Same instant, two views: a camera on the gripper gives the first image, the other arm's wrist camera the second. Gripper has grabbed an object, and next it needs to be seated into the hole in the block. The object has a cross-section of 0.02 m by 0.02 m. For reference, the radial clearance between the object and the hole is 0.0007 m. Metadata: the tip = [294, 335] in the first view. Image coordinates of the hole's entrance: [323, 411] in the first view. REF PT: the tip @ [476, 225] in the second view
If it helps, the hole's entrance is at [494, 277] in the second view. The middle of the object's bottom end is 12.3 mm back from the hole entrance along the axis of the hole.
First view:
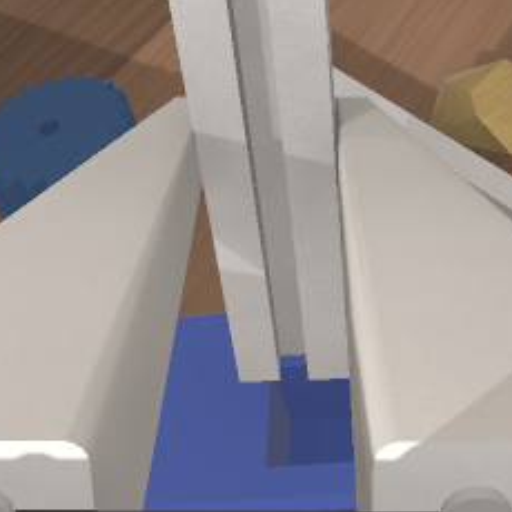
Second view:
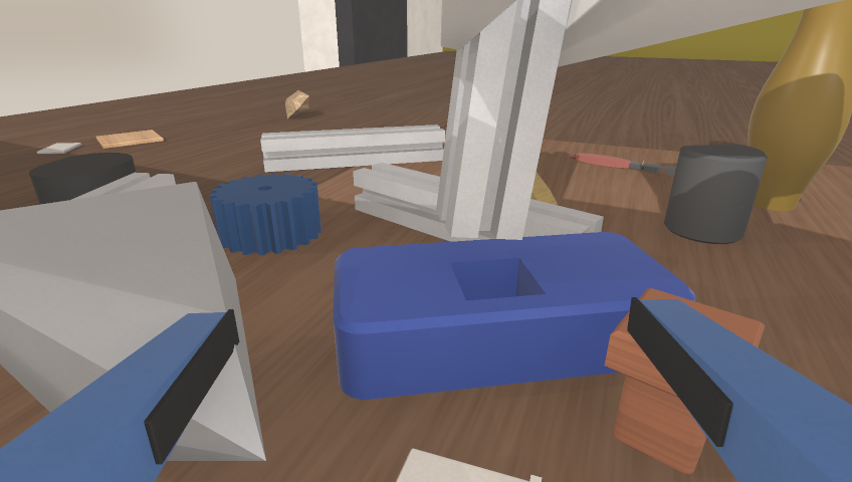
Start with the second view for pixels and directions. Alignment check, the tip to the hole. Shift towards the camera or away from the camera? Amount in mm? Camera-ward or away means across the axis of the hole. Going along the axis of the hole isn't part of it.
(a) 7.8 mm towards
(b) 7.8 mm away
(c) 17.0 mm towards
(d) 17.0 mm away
a
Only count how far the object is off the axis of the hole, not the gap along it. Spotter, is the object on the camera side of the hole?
No
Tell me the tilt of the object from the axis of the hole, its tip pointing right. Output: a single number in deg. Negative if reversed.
-6
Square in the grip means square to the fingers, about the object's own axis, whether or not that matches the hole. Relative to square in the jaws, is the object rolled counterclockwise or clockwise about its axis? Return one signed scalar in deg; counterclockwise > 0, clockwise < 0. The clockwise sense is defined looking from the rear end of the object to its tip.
0
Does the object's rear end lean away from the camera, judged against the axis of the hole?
yes
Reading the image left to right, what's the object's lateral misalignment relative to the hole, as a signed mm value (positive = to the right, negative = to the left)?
-5.9 mm
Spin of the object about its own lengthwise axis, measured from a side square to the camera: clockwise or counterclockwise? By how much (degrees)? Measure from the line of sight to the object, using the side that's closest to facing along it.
counterclockwise, 19 degrees
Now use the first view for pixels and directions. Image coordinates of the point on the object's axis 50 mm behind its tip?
[271, 139]
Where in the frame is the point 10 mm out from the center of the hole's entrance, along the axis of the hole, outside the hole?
[314, 382]
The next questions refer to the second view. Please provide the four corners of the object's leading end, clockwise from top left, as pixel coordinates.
[435, 211], [498, 215], [522, 239], [450, 236]
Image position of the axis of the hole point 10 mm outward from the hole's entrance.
[497, 245]
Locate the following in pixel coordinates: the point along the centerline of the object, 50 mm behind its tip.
[507, 36]
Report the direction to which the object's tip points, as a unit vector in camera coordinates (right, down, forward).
[-0.12, 0.92, 0.37]
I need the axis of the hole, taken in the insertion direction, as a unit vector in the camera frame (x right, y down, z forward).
[0.00, 0.91, 0.42]
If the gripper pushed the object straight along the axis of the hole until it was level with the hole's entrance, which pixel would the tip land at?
[474, 263]
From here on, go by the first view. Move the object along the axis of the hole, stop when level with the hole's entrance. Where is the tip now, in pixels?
[307, 371]
